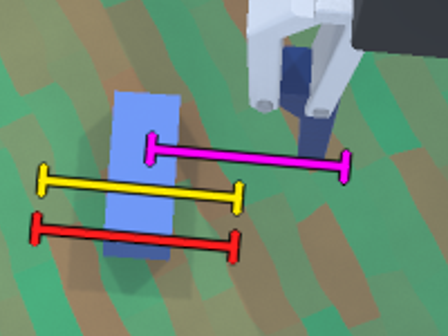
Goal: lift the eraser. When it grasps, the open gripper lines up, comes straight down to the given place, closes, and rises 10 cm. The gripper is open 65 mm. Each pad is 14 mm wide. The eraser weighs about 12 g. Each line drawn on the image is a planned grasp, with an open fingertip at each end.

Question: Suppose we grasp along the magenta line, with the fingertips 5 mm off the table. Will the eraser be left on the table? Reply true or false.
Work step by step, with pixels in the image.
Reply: Open fingertips: [151, 149] and [345, 166]
Way in: a finger hits the eraser at [130, 120].
Answer: true
